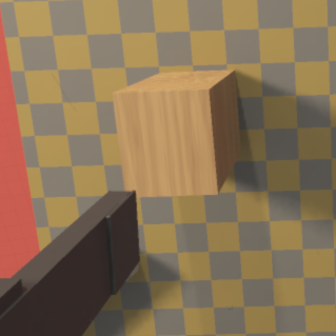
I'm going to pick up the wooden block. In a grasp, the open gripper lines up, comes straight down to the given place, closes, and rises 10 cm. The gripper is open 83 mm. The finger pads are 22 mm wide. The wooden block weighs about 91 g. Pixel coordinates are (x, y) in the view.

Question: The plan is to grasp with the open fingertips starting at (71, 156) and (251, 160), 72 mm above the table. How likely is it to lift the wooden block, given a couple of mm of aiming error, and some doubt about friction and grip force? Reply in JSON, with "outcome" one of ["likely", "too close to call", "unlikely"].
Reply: {"outcome": "unlikely"}
